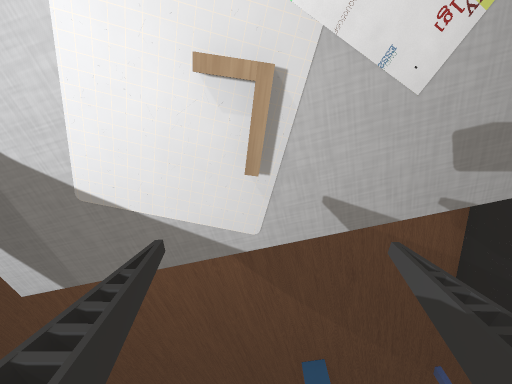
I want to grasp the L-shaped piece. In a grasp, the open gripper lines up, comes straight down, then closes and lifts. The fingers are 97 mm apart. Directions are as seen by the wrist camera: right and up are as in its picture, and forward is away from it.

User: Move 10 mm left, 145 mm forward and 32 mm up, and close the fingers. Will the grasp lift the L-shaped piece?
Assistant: No.

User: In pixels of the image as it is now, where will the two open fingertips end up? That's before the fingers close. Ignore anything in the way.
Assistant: (210, 183) and (300, 184)

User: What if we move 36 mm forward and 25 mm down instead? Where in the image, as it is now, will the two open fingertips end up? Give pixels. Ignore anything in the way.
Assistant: (189, 273) and (353, 274)

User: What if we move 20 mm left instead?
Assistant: (117, 245) and (342, 247)
